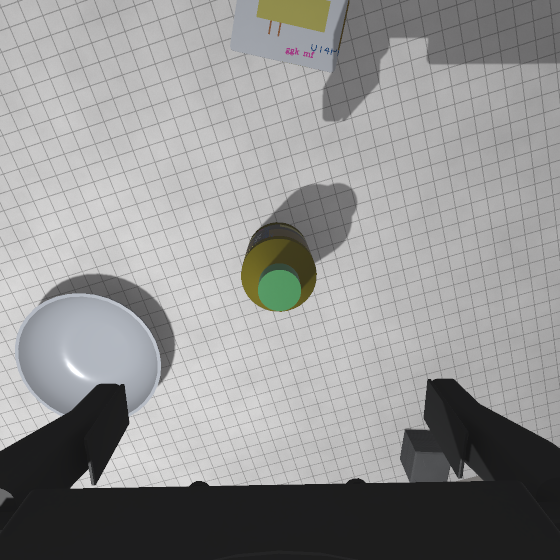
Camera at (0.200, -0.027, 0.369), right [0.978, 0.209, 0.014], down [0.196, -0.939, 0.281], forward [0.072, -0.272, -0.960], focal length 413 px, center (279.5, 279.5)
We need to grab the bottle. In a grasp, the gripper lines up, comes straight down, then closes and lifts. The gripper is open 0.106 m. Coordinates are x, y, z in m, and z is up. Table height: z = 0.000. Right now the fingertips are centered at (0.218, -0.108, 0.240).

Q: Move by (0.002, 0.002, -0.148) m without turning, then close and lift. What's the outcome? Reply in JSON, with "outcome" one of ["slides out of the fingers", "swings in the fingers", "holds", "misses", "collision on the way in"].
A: {"outcome": "holds"}

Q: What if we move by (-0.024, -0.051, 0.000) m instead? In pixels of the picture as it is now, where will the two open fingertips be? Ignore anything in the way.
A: (50, 506) and (325, 501)

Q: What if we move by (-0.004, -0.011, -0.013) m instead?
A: (124, 407) and (394, 403)
